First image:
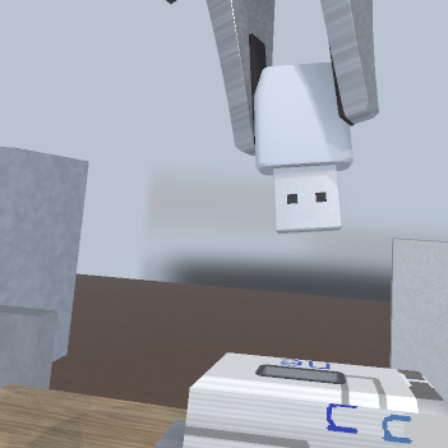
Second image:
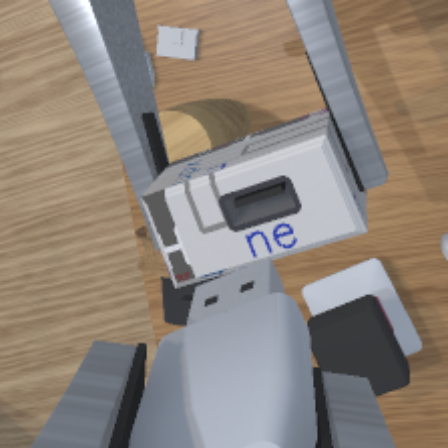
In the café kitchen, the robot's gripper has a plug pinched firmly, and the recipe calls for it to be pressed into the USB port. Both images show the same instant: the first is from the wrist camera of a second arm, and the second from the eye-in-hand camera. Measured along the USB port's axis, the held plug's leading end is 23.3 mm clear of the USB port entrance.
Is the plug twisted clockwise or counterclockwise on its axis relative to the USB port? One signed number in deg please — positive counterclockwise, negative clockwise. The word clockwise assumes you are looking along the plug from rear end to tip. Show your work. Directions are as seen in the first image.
Across its tip, its midline runs from (276, 232) to (341, 229)
Matched to the USB port, that would run from (276, 232) to (341, 228)
So it's rolled about 2° counterclockwise
Final answer: 2
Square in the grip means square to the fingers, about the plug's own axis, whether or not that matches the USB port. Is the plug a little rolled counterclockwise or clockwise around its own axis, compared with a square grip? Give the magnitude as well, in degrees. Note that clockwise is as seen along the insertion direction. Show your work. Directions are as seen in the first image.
Across its tip, its midline runs from (276, 232) to (341, 229)
Square in the fingers, that would run from (281, 234) to (338, 227)
So it's rolled about 29° counterclockwise
Final answer: counterclockwise, 29 degrees
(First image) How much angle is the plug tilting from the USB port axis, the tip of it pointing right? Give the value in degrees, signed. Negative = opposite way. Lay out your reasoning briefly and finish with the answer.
Tip at (308, 230)
30 mm back along its center line: (299, 86)
If it were straight, that would be at (316, 82)
The difference has a component of 16.9 px left
At about 4.84 px/mm, that's 16.9 / 4.84 = 3.5 mm
Its rear end leans asin(3.5 / 30) = 7° that way, so its tip points right
Final answer: 7
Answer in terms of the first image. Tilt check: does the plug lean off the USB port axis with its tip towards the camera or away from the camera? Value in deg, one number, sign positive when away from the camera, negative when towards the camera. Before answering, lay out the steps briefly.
If it were straight, the plug would be seen about 94° from end-on
It's seen about 97° from end-on
Its rear end leans 97 - 94 = 3° away from the camera, so its tip points towards the camera
Final answer: -3
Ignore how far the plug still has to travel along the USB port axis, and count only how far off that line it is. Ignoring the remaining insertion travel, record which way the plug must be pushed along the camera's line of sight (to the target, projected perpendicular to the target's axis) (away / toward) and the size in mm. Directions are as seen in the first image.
Toward, 2.2 mm
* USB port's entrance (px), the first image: (300, 373)
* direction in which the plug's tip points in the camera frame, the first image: [0.05, 0.95, -0.30]
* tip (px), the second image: (239, 286)
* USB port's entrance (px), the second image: (259, 204)
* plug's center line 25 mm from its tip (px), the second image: (222, 422)
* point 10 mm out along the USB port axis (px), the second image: (249, 229)
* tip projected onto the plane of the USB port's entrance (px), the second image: (263, 215)
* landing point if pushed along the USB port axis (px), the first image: (301, 370)
